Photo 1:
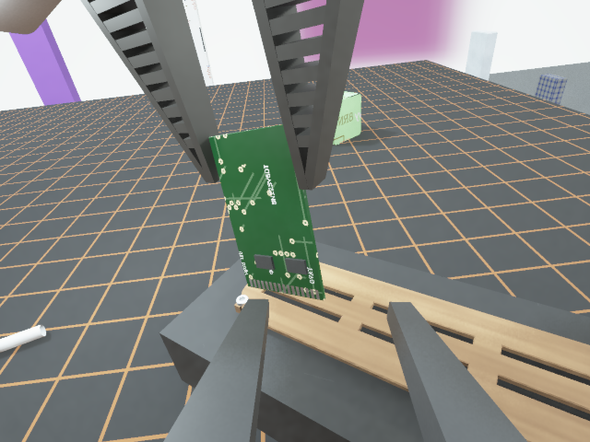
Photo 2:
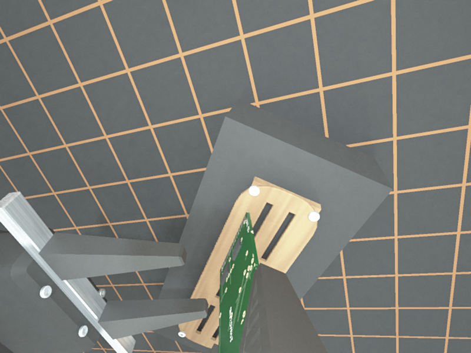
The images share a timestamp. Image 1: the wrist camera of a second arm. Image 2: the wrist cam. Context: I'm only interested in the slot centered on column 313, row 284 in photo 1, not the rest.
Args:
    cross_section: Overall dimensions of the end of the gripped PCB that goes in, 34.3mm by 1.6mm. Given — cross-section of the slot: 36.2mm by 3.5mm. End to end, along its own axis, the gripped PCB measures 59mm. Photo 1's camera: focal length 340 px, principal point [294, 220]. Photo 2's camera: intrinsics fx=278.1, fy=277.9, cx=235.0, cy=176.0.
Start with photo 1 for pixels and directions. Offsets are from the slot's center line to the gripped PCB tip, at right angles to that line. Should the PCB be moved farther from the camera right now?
Yes
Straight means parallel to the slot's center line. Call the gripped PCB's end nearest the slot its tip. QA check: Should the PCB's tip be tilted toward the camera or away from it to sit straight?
The tip should be tilted 14° away from the camera.
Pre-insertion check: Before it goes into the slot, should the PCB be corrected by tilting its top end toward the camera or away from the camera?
Its top end should be tilted 14° toward the camera.
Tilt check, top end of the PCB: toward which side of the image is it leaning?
Left
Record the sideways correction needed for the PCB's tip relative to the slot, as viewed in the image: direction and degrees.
Left, 4°
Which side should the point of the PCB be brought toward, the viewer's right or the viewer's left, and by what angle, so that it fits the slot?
The viewer's left, 4°
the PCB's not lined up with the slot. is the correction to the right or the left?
to the right
